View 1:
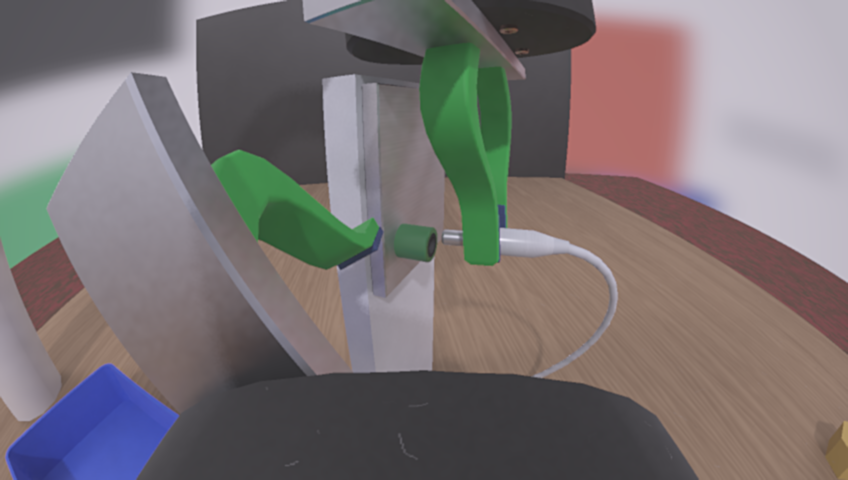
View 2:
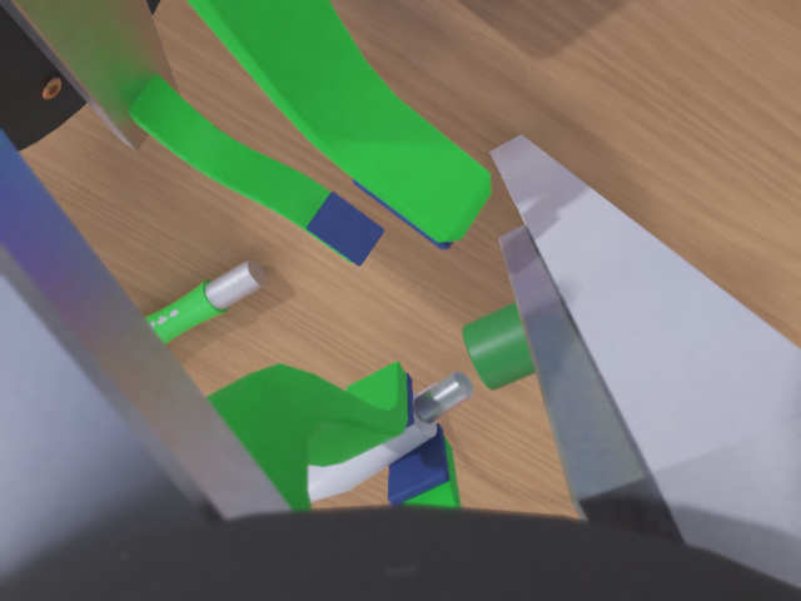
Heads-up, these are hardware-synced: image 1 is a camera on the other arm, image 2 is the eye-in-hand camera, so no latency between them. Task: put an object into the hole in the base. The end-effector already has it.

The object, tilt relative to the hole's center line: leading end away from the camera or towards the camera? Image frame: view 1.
Towards

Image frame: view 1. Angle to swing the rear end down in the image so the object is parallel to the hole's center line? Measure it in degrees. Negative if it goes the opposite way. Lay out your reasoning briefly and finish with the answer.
Leading end at (442, 236)
30 mm back along its center line: (525, 243)
If it were straight, that would be at (526, 249)
The difference has a component of 6.1 px up in the image
At about 2.91 px/mm, that's 6.1 / 2.91 = 2.1 mm
Its rear end leans asin(2.1 / 30) = 4° that way, so its leading end points down in the image
Answer: 4

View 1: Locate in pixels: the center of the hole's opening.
(432, 245)

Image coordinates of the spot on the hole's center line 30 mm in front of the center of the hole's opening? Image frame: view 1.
(515, 258)

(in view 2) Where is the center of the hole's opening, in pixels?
(477, 358)

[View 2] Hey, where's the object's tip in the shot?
(467, 381)

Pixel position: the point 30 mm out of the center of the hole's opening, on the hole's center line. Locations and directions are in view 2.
(338, 419)

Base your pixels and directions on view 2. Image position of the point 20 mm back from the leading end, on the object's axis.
(384, 437)

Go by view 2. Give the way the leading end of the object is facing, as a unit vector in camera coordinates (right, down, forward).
[0.75, -0.58, -0.32]

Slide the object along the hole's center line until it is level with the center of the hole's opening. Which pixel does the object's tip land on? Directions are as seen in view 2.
(482, 374)

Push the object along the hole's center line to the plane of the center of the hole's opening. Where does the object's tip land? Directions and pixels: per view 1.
(434, 235)
